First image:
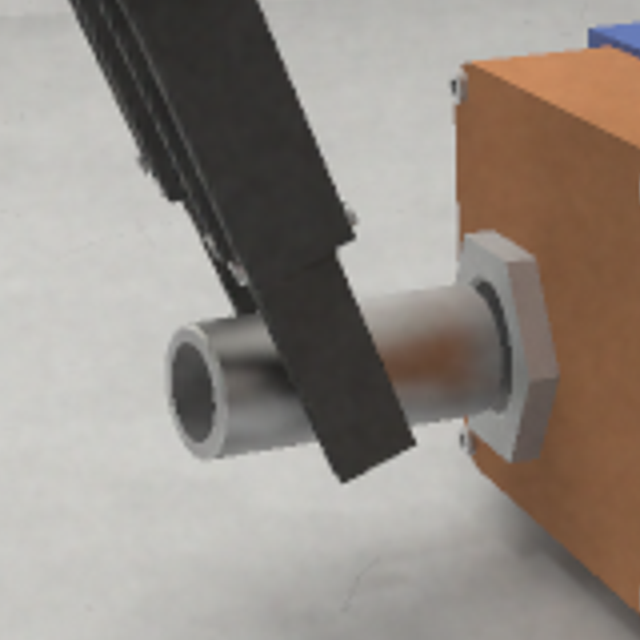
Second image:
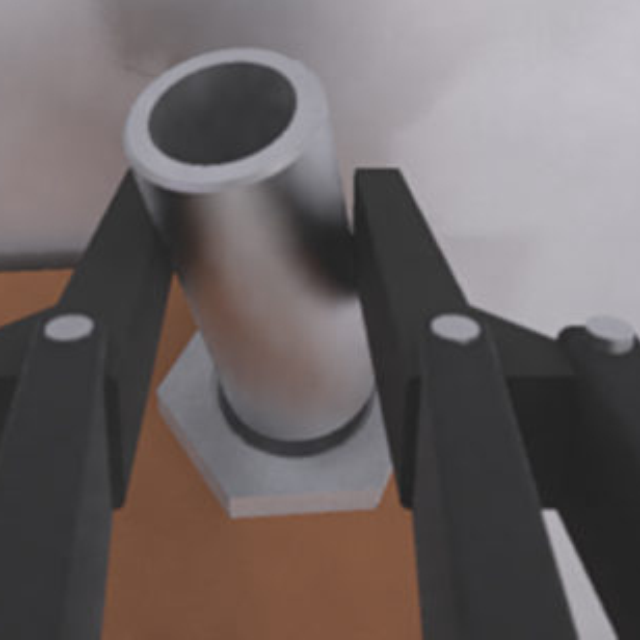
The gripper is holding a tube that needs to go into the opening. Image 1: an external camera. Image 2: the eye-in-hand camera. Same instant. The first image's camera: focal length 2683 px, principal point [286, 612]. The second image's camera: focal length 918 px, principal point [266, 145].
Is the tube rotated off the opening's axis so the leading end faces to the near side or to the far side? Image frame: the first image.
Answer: Far side

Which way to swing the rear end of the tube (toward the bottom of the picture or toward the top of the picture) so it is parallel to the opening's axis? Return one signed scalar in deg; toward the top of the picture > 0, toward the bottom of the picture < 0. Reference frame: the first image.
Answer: 1
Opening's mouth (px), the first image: [487, 348]
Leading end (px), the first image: [467, 349]
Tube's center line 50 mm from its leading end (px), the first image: [238, 385]
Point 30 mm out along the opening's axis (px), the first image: [340, 368]
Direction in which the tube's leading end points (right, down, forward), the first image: [0.89, -0.17, 0.43]
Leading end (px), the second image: [299, 369]
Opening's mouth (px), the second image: [292, 383]
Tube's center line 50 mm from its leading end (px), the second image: [237, 164]
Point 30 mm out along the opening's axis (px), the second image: [298, 265]
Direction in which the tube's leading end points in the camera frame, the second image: [0.18, 0.70, 0.69]
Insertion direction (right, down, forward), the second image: [-0.01, 0.76, 0.65]
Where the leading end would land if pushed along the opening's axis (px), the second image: [298, 382]
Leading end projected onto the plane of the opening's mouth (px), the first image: [485, 347]

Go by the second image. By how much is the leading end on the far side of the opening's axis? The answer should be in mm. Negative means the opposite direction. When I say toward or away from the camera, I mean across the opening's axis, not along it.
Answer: 0.3
